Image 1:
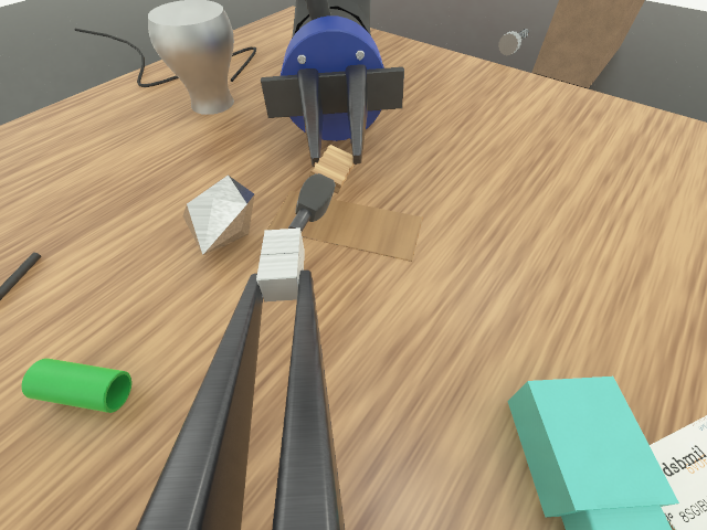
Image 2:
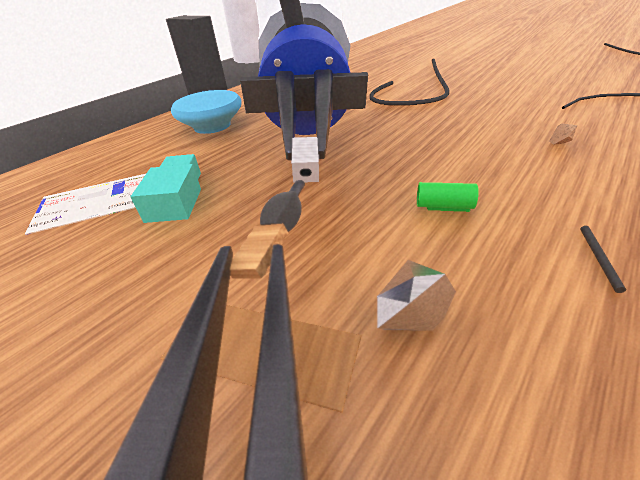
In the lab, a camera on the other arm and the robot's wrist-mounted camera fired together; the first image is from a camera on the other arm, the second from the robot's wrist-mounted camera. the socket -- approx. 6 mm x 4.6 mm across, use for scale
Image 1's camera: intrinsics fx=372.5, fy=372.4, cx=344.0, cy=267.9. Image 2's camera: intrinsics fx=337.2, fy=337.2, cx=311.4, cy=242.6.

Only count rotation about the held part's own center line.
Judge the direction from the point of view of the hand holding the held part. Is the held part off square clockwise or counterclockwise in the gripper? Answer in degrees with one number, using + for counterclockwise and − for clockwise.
21
